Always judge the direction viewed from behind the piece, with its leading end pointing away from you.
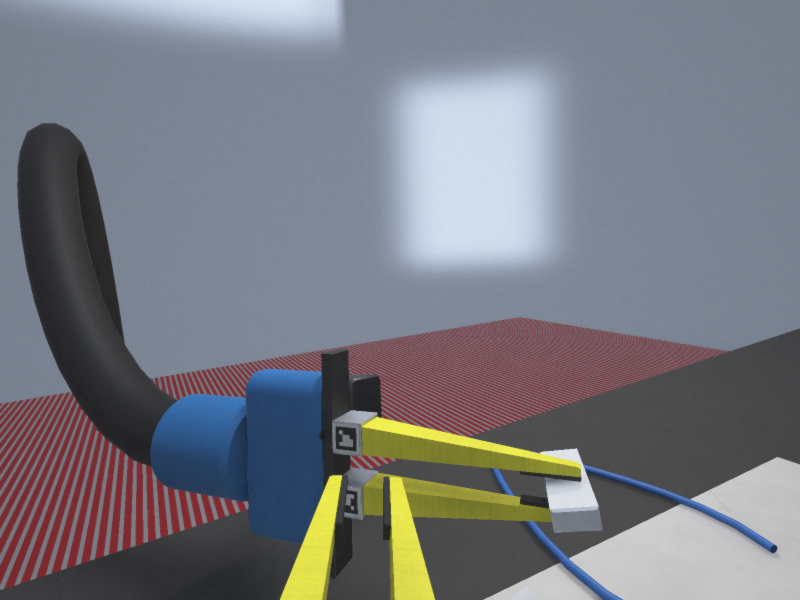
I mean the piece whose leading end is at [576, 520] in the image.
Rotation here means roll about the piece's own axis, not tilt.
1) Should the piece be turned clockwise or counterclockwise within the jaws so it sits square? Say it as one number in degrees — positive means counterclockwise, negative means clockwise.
+10

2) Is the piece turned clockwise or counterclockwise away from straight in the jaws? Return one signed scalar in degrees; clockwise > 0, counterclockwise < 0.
+10
